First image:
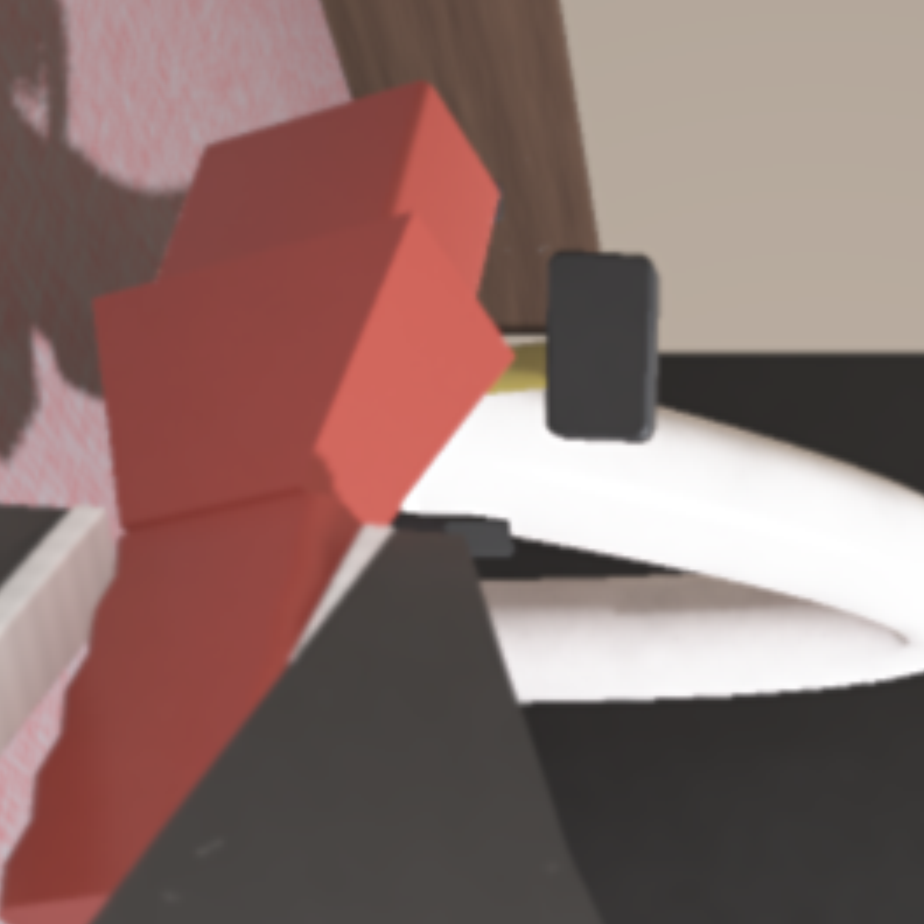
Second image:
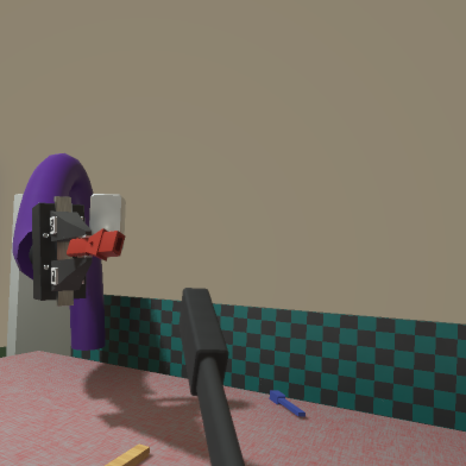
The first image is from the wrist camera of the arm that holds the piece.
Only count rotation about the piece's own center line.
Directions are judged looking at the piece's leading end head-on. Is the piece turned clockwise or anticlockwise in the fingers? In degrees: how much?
23 deg clockwise
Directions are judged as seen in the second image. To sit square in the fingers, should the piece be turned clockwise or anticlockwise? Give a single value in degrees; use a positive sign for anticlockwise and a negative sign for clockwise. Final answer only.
23
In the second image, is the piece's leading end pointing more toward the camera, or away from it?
Toward
